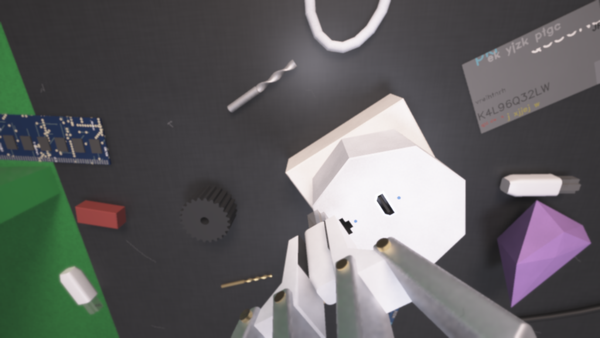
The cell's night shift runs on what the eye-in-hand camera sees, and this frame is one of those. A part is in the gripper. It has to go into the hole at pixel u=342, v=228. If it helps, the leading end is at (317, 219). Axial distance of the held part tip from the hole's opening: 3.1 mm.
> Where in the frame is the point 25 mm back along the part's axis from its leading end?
(323, 248)

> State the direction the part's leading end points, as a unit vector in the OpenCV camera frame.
[-0.05, -0.38, 0.93]

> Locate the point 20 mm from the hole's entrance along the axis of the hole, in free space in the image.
(346, 250)

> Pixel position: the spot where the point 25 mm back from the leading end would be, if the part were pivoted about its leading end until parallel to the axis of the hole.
(319, 247)

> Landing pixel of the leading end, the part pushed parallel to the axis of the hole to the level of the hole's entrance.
(317, 216)

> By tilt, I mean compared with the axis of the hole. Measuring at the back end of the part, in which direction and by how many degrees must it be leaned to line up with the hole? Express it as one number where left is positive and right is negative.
+5°

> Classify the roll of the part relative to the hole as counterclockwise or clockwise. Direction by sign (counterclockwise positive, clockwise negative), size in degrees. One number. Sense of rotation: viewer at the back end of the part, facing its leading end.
-1

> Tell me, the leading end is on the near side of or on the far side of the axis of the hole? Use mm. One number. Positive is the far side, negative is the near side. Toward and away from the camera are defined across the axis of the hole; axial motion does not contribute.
-9.3

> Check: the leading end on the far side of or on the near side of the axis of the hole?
near side

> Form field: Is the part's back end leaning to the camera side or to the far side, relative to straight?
The back end leans 2° to the far side.

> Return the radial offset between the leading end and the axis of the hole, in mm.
16.2
